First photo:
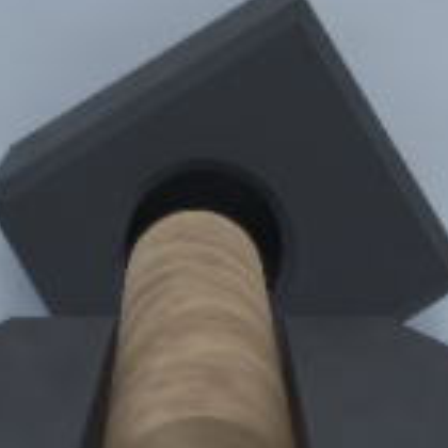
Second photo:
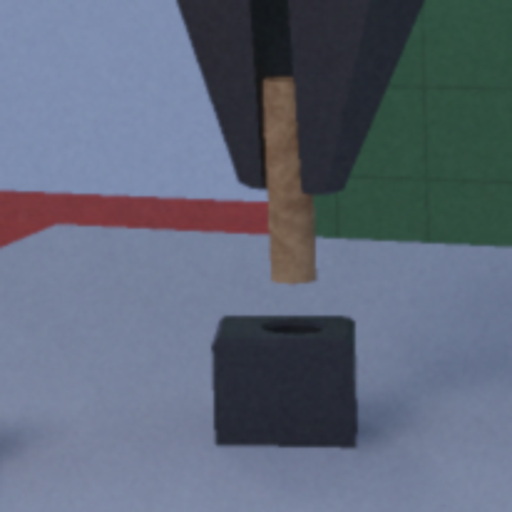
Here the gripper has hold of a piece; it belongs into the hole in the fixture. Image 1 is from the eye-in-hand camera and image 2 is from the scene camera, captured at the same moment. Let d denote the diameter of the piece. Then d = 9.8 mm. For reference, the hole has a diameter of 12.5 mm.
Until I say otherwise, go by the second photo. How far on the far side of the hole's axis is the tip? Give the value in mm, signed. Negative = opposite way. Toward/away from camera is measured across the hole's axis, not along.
-0.8

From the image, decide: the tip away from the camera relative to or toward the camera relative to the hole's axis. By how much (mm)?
0.8 mm toward
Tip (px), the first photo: [194, 281]
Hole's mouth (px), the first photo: [203, 254]
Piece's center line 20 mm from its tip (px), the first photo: [196, 366]
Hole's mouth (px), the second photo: [294, 326]
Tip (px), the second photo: [293, 279]
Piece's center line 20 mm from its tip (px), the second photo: [290, 188]
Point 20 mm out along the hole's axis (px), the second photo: [291, 236]
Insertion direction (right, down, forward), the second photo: [0.04, 1.00, 0.05]
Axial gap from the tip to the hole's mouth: 10.6 mm
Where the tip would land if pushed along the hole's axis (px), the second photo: [295, 327]
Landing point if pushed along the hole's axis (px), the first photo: [195, 246]

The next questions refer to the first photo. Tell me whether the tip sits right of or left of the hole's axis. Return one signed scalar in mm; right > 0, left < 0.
-0.6
